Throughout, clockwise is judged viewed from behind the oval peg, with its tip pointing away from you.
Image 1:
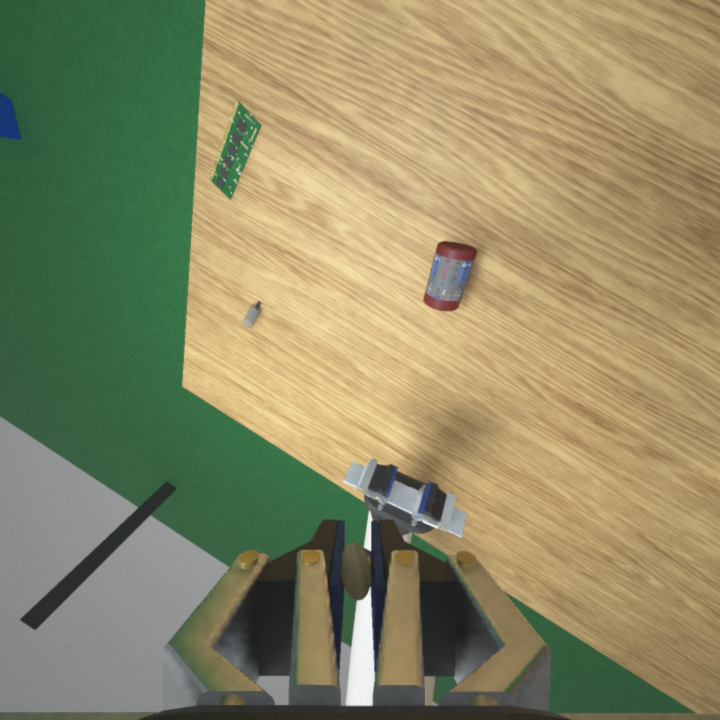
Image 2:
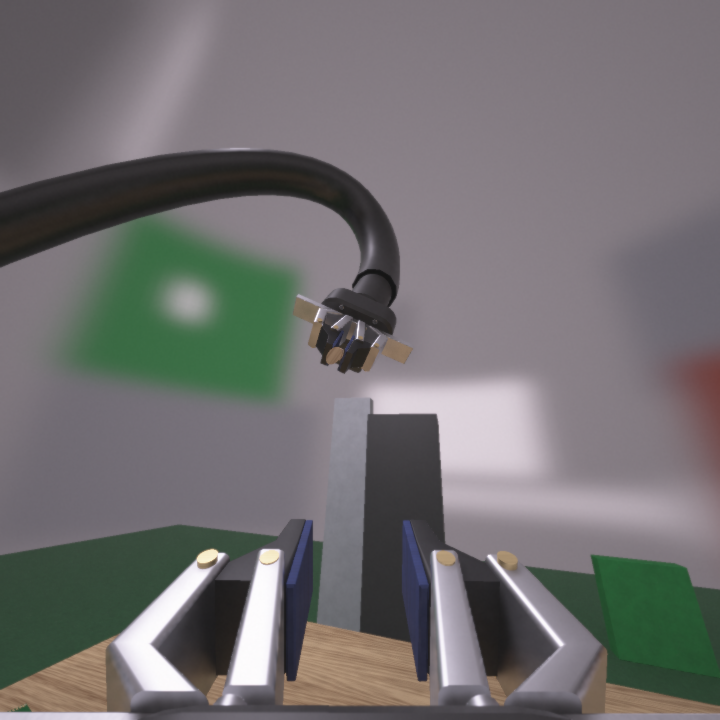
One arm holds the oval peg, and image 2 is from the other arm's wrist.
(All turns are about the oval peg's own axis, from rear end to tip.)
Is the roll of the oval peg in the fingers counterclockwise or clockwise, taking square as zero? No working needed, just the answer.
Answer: counterclockwise
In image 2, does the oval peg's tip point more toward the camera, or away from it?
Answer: toward
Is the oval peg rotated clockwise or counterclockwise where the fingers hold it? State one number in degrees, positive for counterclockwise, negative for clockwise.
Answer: 12
